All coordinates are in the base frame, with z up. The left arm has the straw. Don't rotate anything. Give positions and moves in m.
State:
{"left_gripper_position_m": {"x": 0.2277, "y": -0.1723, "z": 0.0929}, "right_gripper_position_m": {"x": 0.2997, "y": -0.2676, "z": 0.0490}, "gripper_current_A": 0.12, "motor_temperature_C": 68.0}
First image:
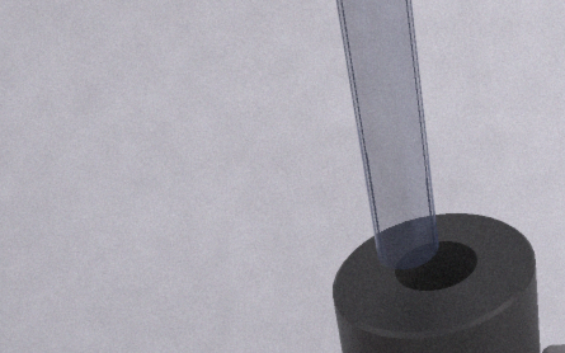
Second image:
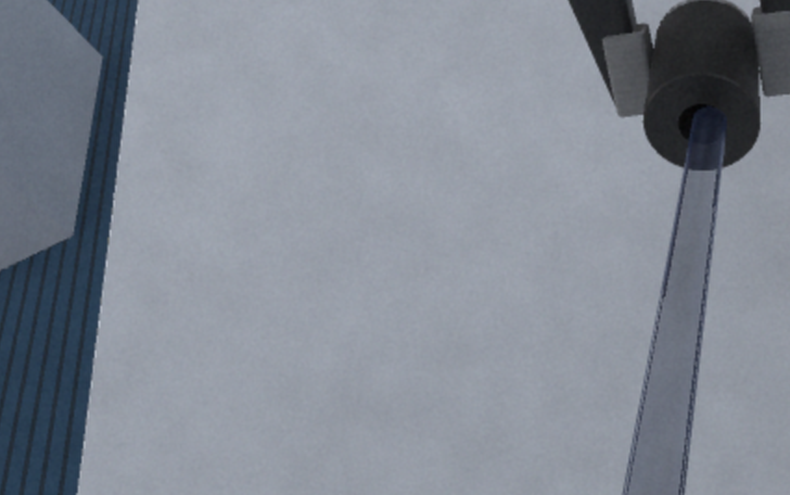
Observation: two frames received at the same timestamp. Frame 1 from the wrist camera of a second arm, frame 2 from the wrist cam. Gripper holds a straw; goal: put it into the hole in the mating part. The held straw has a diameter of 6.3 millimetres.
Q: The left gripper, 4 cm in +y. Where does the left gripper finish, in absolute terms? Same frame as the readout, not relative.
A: {"x": 0.2277, "y": -0.1323, "z": 0.0929}
